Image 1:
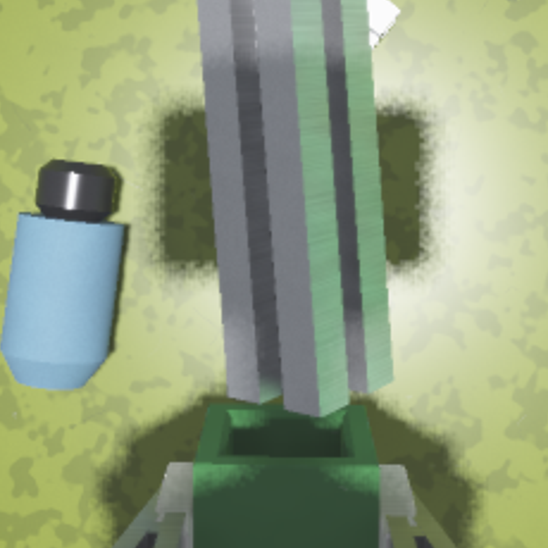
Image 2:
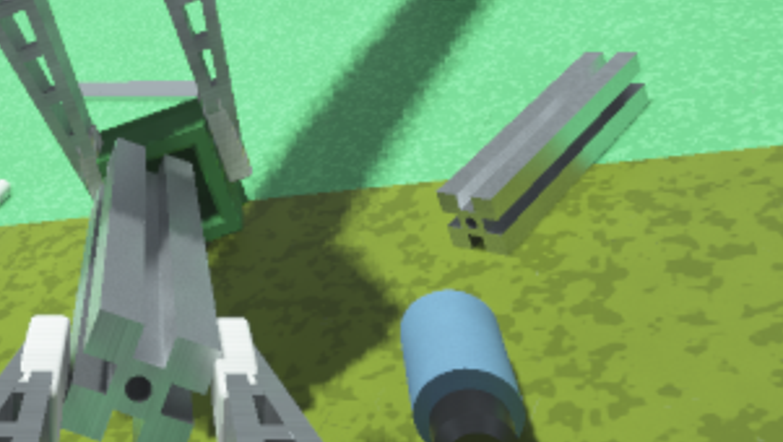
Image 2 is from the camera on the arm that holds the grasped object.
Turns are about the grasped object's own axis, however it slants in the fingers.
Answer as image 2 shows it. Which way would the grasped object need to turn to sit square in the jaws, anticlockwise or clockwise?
anticlockwise
